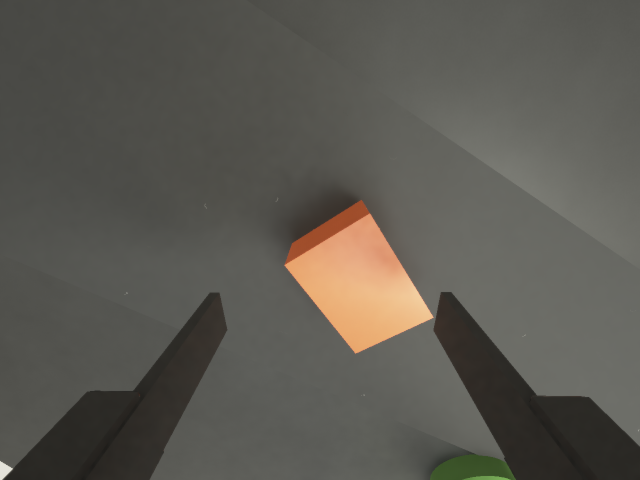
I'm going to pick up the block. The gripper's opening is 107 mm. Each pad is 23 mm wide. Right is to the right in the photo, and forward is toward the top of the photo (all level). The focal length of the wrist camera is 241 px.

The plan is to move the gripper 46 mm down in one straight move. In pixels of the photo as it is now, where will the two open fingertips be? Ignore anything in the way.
(250, 267) and (407, 266)

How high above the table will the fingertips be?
12 mm

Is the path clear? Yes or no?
No

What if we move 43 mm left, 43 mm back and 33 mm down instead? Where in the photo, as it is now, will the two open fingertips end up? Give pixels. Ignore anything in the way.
(191, 328) and (342, 328)

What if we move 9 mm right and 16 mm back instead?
(245, 335) and (447, 335)

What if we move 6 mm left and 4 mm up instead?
(209, 315) and (426, 315)
